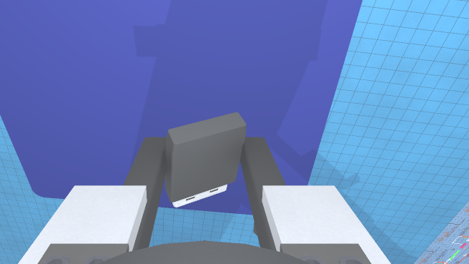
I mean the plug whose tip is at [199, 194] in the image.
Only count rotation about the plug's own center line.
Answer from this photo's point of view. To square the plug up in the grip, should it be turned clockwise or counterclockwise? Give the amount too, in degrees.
23 deg clockwise
